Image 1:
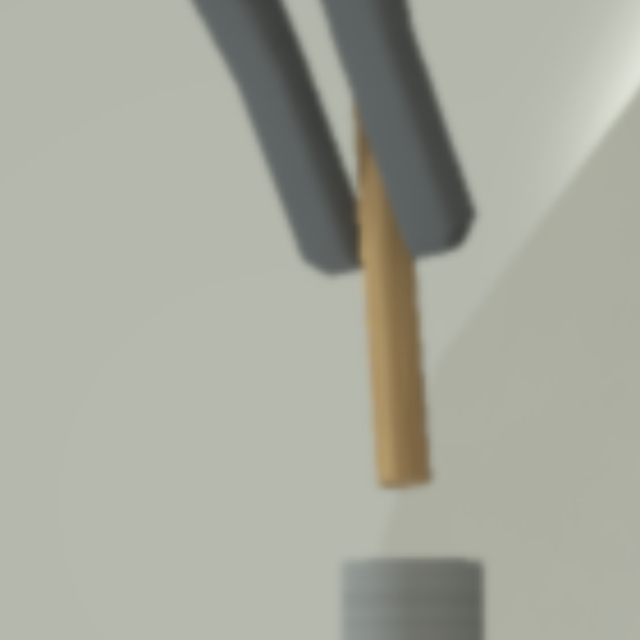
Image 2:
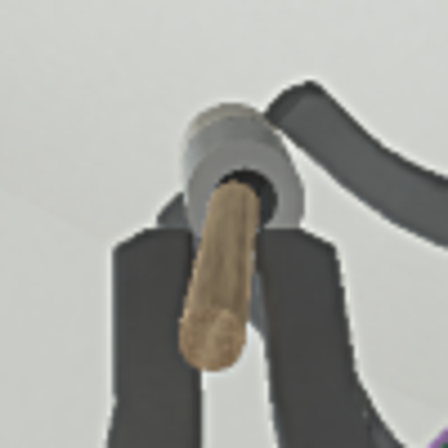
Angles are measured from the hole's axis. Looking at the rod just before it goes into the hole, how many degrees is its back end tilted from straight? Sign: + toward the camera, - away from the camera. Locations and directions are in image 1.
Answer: -4°
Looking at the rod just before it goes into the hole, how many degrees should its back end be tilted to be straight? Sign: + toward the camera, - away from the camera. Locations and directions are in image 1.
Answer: +4°
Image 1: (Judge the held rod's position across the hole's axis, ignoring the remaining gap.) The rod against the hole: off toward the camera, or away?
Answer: away
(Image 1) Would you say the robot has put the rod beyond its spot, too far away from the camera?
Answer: Yes
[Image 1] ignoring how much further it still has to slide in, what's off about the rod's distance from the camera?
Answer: it's too far
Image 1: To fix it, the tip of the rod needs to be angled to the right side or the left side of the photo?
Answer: It needs to be angled to the left side.
